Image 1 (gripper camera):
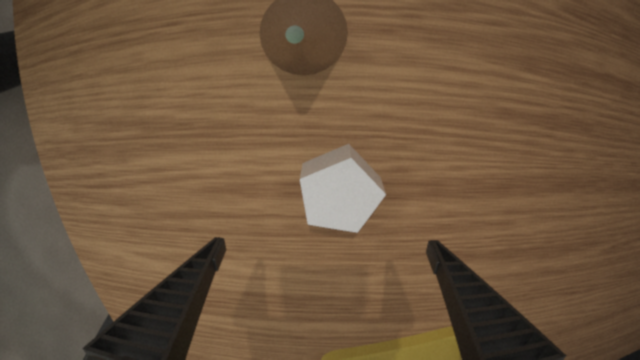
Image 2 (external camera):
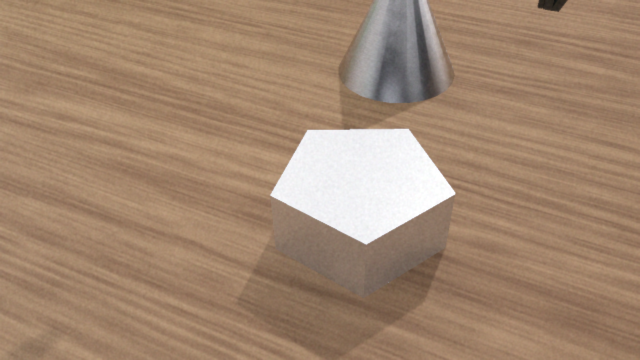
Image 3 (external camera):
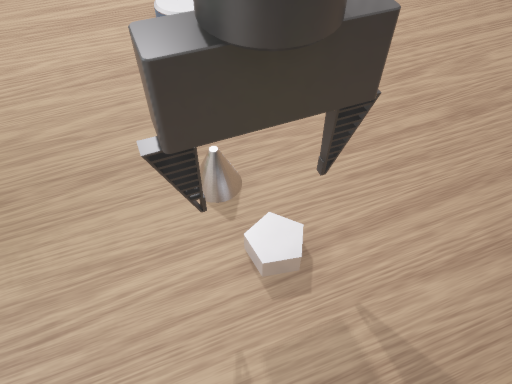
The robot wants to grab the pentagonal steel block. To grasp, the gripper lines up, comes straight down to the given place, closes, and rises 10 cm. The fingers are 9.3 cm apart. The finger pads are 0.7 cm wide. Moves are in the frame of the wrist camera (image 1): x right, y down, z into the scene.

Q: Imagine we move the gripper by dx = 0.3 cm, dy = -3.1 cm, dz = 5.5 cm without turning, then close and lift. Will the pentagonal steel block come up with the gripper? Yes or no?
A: Yes
